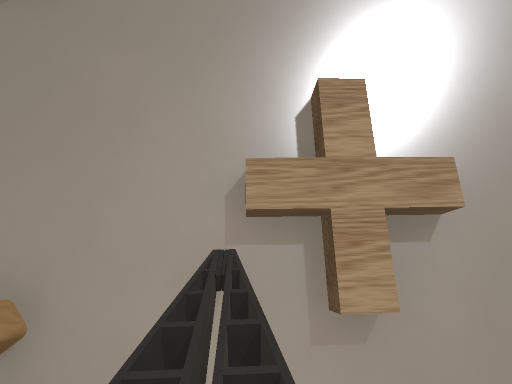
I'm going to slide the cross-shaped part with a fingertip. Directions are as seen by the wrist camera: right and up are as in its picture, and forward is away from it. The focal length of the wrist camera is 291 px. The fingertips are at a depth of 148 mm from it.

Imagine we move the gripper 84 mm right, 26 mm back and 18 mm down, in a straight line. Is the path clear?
Yes.

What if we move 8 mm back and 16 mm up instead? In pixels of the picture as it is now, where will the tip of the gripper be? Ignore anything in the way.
[222, 226]

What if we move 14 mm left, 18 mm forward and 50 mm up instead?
[202, 161]

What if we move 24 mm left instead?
[177, 256]

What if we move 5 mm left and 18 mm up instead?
[214, 220]
